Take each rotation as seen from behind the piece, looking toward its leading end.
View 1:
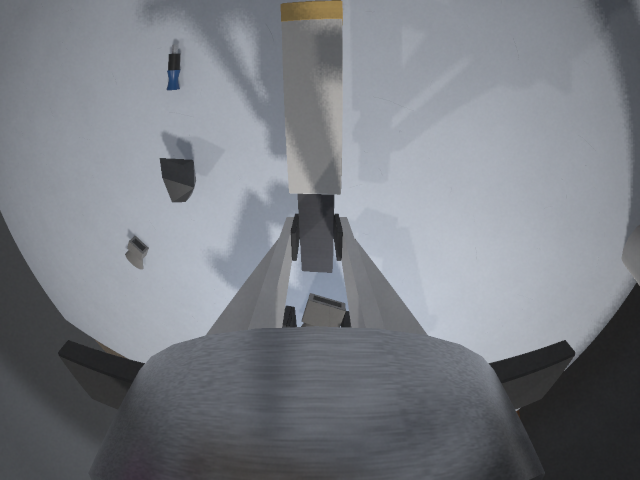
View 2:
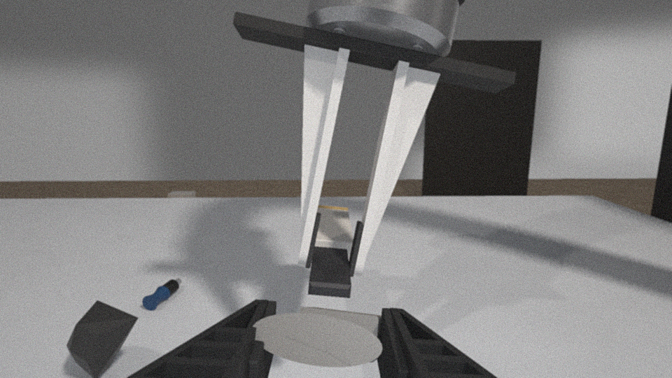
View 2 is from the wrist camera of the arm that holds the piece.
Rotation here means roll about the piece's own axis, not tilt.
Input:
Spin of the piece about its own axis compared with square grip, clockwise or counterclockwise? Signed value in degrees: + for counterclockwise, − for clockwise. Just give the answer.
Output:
-3
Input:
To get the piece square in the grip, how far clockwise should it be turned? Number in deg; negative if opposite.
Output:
-3
